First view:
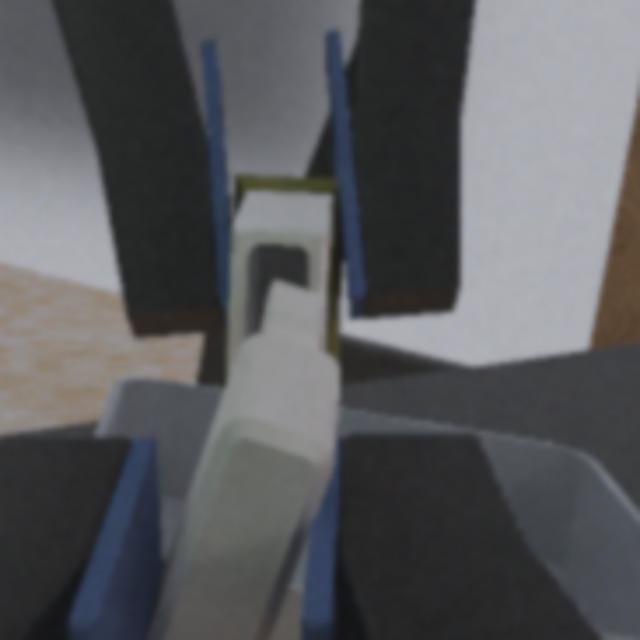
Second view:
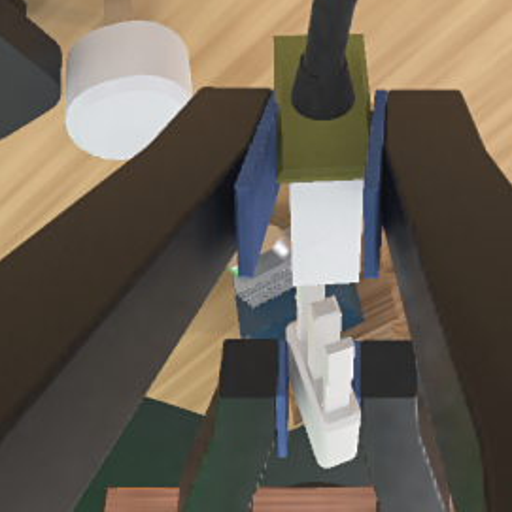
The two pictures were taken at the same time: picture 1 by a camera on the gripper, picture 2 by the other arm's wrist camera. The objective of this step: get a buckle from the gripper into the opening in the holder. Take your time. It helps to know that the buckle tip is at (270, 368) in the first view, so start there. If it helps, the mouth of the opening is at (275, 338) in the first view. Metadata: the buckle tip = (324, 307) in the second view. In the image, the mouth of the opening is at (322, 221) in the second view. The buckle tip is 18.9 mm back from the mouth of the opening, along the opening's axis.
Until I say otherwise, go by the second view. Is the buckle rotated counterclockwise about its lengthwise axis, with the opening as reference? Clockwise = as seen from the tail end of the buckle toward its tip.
No
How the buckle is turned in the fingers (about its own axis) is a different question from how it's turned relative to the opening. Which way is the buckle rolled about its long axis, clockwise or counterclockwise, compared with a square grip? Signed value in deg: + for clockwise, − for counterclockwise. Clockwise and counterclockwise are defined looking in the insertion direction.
21
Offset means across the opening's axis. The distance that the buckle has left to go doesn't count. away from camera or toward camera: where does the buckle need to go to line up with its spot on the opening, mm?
away from camera, 1.7 mm
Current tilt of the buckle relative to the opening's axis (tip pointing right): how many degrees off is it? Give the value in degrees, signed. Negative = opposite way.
1
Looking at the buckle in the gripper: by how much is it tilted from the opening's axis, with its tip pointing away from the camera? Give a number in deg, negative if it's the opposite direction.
-5
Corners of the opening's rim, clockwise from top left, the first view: (247, 242), (311, 245), (302, 433), (240, 430)
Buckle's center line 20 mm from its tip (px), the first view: (253, 457)
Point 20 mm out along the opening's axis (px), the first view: (264, 392)
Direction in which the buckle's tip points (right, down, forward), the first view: [0.04, -0.27, 0.96]
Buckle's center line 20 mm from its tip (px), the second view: (322, 363)
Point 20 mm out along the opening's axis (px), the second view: (321, 301)
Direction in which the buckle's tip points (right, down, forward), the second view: [0.08, -0.66, -0.74]
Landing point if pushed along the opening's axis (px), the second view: (325, 232)
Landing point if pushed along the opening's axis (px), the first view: (280, 320)
